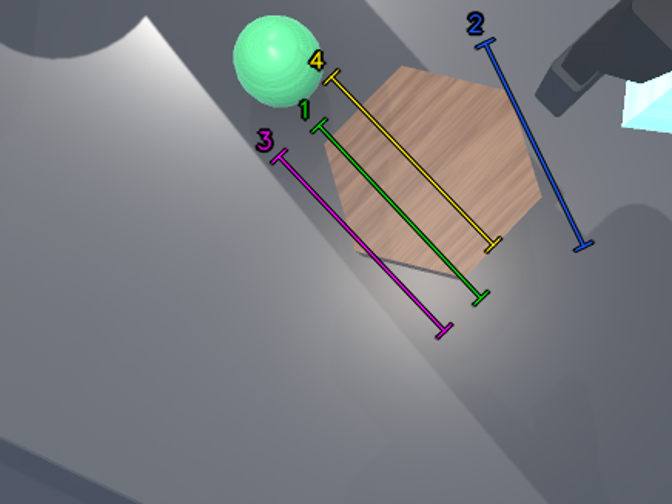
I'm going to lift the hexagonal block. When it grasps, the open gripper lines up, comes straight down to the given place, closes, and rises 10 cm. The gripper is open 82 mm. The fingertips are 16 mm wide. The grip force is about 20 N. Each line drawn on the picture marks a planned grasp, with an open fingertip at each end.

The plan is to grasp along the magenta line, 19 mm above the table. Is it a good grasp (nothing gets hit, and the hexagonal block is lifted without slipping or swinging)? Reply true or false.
false
